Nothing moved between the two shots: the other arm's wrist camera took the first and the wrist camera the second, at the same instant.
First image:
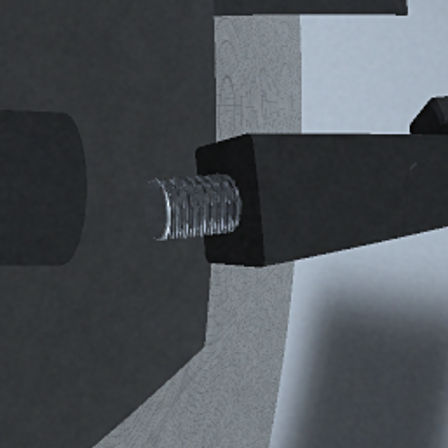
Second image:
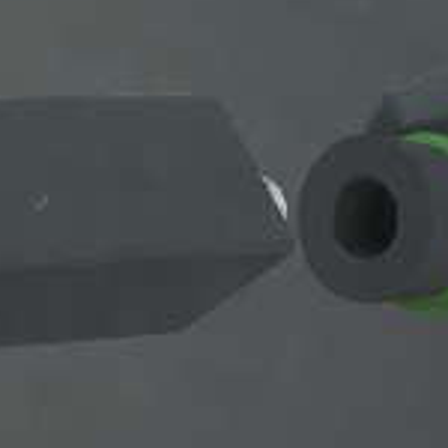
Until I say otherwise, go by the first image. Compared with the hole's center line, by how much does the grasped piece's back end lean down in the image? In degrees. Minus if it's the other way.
-6
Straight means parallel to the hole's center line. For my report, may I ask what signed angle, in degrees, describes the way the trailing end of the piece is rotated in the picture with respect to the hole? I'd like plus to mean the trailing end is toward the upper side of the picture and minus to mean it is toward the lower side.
+6°
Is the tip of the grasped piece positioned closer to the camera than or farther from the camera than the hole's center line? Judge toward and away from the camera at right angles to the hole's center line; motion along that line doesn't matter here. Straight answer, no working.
Farther
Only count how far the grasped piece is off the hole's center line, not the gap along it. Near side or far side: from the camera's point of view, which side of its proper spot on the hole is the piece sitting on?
Far side
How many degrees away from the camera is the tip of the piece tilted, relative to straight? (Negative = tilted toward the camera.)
4°
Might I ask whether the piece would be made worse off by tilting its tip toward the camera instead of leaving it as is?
No
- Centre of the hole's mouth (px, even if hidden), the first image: [59, 188]
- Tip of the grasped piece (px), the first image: [154, 210]
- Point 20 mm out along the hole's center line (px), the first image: [181, 191]
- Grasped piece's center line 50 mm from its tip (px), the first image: [386, 186]
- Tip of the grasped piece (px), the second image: [254, 213]
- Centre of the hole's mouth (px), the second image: [362, 218]
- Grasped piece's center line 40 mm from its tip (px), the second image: [37, 223]
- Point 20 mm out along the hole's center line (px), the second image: [272, 215]
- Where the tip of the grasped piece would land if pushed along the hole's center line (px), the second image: [332, 216]
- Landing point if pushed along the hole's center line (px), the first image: [51, 209]
